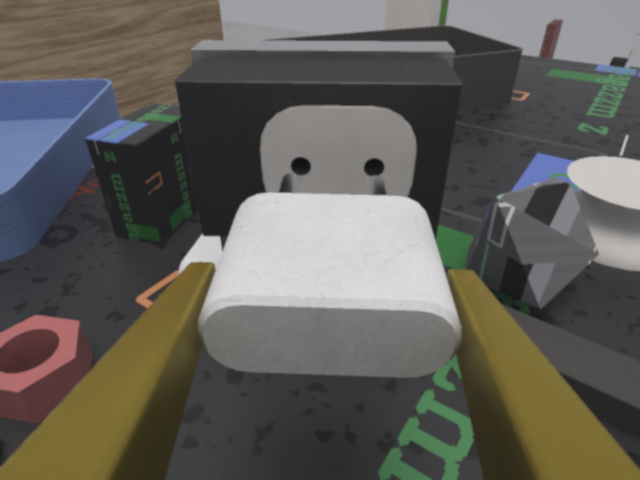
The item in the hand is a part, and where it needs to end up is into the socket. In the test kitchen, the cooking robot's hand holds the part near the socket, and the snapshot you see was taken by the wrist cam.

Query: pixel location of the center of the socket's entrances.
[337, 166]

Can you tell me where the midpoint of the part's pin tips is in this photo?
[333, 182]

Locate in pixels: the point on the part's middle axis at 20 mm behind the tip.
[331, 230]

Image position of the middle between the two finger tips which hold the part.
[330, 278]

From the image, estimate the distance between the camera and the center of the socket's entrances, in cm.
12.0 cm

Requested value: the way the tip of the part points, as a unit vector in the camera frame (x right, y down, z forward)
[0.04, -0.56, 0.82]

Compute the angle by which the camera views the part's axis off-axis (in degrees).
27

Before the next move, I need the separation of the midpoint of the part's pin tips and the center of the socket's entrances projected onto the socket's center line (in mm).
15.8

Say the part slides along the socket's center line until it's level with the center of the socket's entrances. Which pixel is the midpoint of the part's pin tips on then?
[334, 152]

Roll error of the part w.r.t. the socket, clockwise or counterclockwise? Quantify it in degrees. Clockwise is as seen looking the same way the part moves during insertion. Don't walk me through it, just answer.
1° clockwise

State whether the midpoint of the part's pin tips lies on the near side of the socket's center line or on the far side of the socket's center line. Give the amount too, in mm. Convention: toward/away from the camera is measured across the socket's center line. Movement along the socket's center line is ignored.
3.9 mm to the near side

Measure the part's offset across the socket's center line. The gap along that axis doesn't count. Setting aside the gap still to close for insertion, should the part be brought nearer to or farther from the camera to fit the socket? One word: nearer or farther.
farther

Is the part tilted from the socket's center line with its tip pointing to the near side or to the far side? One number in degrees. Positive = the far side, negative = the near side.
1

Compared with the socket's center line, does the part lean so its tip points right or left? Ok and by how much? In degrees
1° left

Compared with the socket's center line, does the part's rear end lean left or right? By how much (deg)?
1° right

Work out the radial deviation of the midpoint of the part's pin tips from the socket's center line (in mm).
4.0
